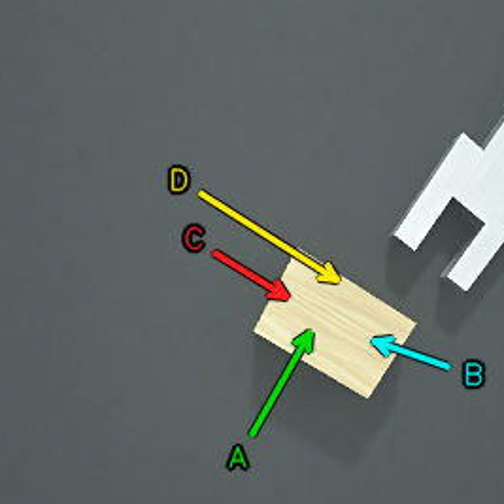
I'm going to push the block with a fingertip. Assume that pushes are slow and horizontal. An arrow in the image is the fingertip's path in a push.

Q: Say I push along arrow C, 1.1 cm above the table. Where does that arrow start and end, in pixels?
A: From (215, 253) to (286, 296)

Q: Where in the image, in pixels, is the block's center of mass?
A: (331, 325)

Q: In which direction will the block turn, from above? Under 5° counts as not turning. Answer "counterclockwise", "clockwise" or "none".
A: none
